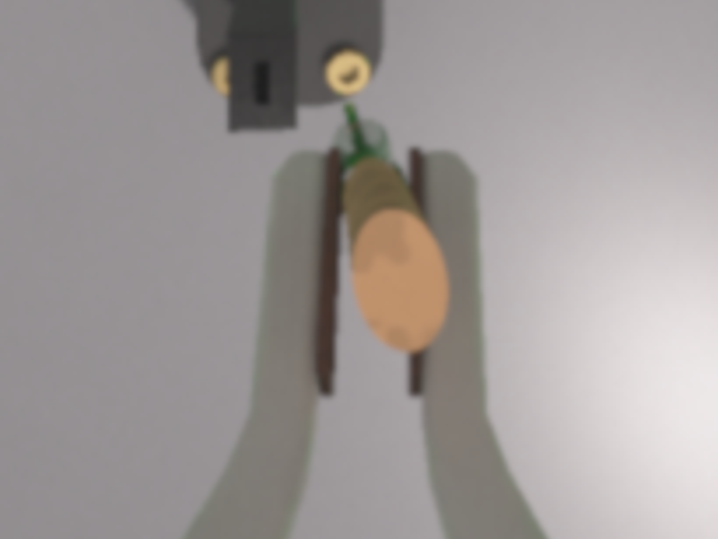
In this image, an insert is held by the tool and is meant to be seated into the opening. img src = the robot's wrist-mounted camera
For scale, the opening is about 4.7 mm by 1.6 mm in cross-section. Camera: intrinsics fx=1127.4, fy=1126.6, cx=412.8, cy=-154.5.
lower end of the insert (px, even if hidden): x=351, y=122
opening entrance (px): x=262, y=83
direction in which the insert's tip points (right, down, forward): [-0.12, 0.02, 0.99]
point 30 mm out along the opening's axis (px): x=250, y=188
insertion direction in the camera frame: [-0.10, -0.06, 0.99]
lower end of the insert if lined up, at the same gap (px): x=257, y=125
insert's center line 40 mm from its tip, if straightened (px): x=386, y=336
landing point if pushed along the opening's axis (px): x=345, y=80
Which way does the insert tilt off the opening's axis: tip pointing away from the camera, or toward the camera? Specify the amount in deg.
away, 5 degrees
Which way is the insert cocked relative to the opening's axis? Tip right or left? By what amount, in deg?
left, 1 degree
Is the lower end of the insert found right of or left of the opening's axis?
right
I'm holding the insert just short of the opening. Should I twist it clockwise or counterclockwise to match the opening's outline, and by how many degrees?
Clockwise, 12 degrees.
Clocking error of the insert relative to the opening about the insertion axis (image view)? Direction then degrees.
CCW 12 deg
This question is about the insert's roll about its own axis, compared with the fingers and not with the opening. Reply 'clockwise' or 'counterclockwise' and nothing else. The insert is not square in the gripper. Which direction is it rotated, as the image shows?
counterclockwise
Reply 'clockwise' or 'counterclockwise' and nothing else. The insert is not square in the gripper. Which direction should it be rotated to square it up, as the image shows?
clockwise
